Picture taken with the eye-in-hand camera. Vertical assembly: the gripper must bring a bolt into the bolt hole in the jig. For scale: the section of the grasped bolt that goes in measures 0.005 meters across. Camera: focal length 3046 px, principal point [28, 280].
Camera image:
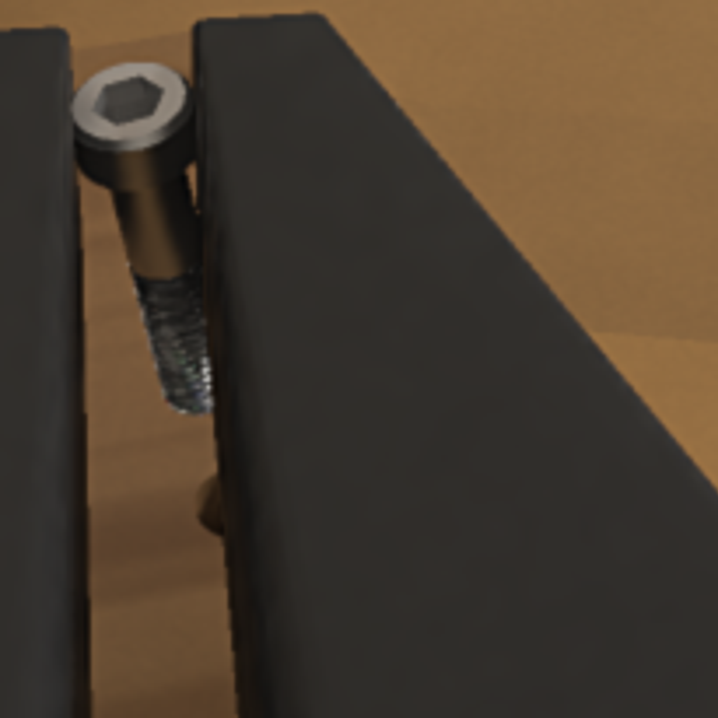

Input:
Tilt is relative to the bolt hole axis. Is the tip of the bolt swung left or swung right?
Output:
It's swung right.
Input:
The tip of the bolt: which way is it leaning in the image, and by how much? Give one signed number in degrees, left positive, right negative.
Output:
-8°
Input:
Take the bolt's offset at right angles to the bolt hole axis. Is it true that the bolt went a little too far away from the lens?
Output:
Yes
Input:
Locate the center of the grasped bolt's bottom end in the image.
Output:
[200, 389]
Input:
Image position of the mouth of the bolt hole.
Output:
[243, 503]
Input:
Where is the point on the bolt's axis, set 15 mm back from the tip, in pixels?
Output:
[158, 222]
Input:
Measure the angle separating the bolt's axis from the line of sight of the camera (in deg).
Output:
44
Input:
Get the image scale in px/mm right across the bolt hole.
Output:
15.2
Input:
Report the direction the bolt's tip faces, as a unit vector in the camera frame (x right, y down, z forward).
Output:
[0.21, 0.70, 0.68]
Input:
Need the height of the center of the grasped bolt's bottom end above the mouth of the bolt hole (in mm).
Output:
9.3
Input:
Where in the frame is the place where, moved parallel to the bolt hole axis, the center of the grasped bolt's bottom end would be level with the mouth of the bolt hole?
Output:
[203, 486]
